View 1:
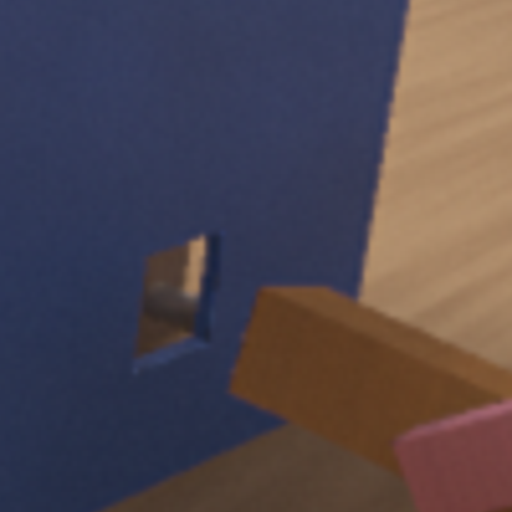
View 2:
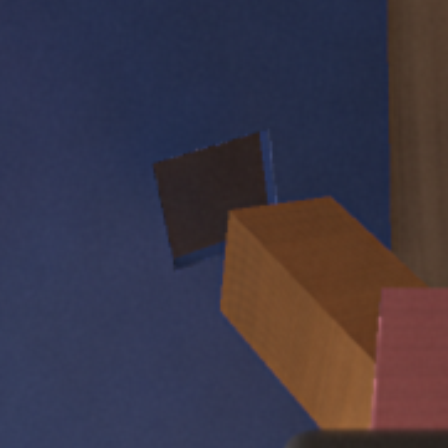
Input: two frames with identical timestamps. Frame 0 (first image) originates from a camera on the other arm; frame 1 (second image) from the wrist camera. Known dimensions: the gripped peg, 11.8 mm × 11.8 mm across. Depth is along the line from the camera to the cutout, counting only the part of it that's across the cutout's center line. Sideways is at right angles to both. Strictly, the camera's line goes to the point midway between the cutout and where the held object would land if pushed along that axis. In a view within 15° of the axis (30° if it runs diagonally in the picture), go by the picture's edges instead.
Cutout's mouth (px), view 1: x=178, y=301
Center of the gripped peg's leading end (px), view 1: x=272, y=336
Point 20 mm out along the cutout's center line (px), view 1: x=328, y=362
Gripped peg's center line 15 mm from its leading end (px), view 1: x=384, y=388
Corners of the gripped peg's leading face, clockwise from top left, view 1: x=257, y=289, x=314, y=289, x=286, y=380, x=229, y=384
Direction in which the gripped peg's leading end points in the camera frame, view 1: [-0.78, -0.43, 0.46]
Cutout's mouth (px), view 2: x=221, y=201
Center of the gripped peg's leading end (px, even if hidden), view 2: x=272, y=250
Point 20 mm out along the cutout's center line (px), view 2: x=309, y=291
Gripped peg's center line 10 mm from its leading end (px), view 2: x=322, y=302
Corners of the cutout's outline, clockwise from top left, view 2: x=153, y=164, x=267, y=130, x=279, y=233, x=176, y=270
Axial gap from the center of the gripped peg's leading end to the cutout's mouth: 0.0123 m
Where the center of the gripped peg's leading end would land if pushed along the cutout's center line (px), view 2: x=219, y=197
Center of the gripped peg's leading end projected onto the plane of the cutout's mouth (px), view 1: x=181, y=299
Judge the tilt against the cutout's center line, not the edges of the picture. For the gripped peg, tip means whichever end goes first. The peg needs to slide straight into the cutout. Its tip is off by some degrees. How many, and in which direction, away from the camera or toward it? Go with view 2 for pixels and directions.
3 degrees, toward the camera.
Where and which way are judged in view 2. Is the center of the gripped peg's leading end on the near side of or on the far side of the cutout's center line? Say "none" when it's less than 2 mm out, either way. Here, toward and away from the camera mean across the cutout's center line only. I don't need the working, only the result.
none
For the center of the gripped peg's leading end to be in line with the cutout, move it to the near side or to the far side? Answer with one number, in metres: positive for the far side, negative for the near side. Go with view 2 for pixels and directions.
0.0005
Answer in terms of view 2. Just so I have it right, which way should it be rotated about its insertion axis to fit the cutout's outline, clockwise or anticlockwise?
Anticlockwise
